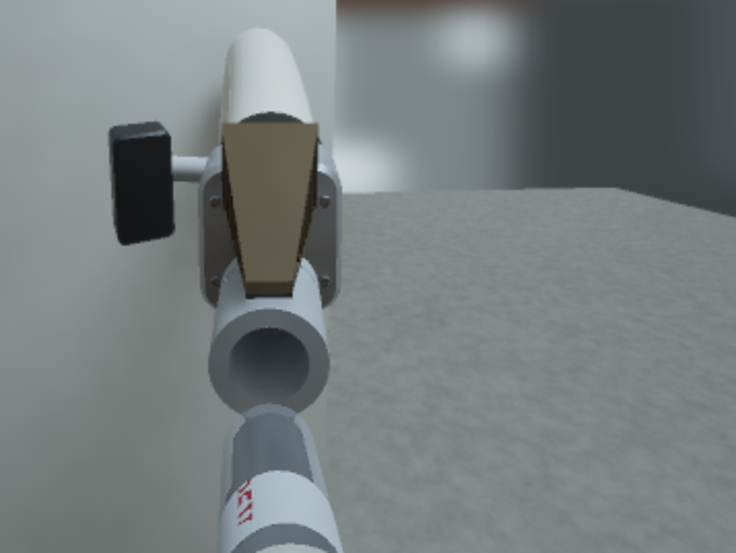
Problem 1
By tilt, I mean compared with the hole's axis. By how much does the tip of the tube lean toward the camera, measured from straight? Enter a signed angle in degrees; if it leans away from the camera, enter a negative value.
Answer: -19°
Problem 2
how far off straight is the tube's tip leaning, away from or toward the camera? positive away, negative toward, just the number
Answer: +19°
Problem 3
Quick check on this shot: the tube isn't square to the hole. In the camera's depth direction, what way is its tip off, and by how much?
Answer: Away from the camera, 19°
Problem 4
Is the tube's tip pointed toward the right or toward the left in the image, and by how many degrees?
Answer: Toward the left, 3°
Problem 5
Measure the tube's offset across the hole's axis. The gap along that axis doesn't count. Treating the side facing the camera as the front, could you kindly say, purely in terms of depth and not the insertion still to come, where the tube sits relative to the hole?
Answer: Behind it
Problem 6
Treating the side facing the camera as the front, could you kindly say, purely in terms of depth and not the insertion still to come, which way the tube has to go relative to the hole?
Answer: Toward the front
